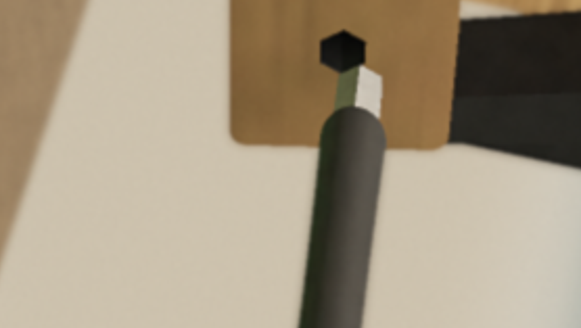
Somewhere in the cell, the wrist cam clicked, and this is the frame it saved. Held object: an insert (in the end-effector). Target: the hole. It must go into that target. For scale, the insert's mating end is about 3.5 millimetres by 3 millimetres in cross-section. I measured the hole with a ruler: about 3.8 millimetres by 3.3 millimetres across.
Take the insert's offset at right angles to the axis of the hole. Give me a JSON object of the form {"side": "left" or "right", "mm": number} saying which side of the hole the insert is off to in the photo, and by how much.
{"side": "right", "mm": 1.2}

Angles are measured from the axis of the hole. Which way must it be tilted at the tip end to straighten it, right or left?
left

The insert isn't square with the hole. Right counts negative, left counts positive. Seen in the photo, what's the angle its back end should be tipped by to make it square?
-5°

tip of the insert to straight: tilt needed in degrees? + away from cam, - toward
-2°

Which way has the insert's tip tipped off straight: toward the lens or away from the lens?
Away from the lens, by 2°.

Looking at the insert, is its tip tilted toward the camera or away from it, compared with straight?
away

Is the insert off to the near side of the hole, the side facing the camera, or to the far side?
far

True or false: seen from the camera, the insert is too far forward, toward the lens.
False
